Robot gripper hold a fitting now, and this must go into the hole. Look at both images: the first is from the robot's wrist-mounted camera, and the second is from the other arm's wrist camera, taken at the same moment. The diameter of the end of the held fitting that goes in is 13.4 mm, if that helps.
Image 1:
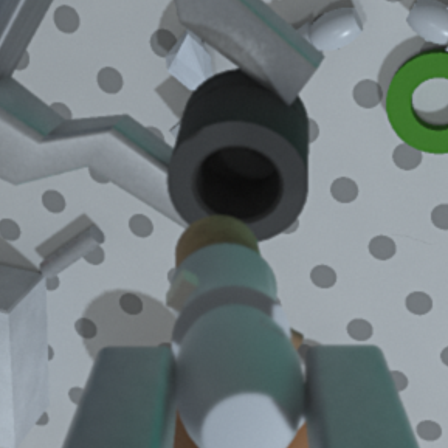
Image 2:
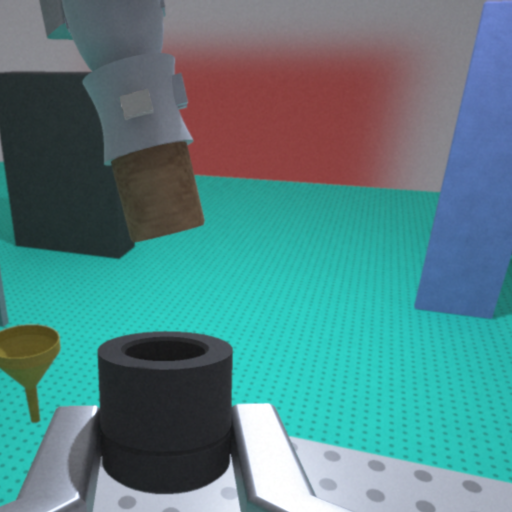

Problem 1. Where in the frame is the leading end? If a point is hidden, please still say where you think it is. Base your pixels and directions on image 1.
[216, 252]

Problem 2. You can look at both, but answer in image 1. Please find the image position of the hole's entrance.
[237, 185]

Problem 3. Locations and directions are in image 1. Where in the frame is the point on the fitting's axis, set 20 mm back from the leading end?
[227, 312]

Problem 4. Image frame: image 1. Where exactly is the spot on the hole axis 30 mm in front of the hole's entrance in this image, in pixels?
[223, 286]

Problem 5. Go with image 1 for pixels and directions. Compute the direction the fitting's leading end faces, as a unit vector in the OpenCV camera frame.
[-0.11, -0.40, 0.91]

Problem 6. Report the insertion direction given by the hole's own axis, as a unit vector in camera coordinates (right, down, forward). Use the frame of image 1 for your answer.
[0.05, -0.55, 0.83]

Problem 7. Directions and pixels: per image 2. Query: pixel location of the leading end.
[168, 233]

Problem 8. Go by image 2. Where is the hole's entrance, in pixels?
[165, 348]

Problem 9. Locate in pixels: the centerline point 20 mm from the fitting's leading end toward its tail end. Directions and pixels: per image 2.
[139, 116]

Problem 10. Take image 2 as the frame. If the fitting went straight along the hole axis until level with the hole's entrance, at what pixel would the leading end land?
[169, 350]

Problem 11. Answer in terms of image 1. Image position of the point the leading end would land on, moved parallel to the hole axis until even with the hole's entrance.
[227, 184]

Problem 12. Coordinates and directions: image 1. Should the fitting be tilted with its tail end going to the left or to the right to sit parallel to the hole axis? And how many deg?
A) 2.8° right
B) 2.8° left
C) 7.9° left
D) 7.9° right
C

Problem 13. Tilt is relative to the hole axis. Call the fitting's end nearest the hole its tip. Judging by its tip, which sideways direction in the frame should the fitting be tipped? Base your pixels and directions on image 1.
Right

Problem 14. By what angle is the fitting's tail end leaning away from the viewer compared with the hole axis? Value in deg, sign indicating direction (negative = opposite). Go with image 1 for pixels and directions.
-11.3

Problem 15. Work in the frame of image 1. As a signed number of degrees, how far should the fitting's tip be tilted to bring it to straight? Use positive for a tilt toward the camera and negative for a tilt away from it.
+11.3°

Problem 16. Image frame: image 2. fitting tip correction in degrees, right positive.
-13.6

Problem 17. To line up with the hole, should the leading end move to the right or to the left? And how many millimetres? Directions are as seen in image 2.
Left, 0.8 mm

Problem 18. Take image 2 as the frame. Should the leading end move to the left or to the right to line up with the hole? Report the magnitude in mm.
Left, 0.8 mm
